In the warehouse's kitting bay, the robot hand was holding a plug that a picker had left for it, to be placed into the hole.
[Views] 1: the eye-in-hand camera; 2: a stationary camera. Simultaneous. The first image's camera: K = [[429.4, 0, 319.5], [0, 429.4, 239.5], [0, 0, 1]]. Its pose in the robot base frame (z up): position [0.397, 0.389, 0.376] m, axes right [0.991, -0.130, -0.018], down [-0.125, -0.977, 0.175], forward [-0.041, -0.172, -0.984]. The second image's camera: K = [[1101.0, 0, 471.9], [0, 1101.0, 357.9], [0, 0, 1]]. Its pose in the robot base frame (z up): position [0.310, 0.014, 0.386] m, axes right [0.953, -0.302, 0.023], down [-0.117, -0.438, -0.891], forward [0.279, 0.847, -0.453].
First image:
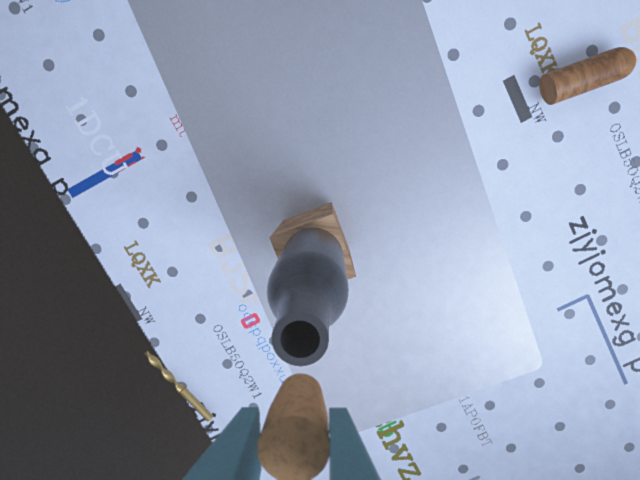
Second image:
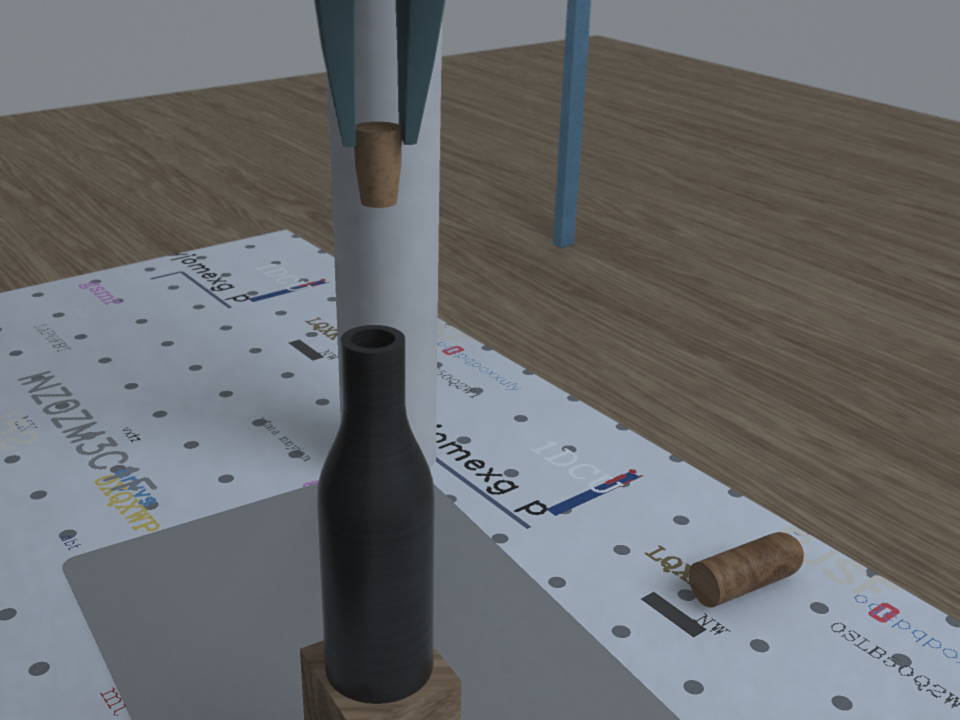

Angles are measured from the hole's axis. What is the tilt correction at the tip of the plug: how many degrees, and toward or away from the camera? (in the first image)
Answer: 3° toward the camera
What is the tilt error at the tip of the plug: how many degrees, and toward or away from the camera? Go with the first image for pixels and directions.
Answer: 3° away from the camera
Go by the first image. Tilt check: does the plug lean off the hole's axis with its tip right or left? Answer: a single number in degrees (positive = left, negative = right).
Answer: 0
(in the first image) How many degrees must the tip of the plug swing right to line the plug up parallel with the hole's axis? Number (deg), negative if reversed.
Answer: 0
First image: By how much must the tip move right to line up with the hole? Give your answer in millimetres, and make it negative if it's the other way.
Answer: -2.4
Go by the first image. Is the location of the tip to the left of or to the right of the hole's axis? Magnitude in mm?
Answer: 2.4 mm right
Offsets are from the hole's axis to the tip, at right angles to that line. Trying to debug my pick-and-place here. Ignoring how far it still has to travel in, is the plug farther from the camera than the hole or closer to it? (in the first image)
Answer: Closer
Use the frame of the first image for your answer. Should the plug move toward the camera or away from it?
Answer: away
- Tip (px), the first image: [300, 393]
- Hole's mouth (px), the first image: [300, 339]
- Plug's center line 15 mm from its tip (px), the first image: [296, 426]
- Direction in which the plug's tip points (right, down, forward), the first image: [0.02, -0.13, 0.99]
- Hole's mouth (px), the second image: [373, 338]
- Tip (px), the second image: [379, 202]
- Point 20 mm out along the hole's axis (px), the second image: [371, 281]
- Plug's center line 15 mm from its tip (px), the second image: [378, 155]
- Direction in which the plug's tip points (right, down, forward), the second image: [-0.02, 0.91, 0.41]
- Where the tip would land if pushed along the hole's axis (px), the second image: [381, 332]
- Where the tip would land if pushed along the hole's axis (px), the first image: [308, 328]
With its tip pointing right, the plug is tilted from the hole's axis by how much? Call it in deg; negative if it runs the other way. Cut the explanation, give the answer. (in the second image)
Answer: 0
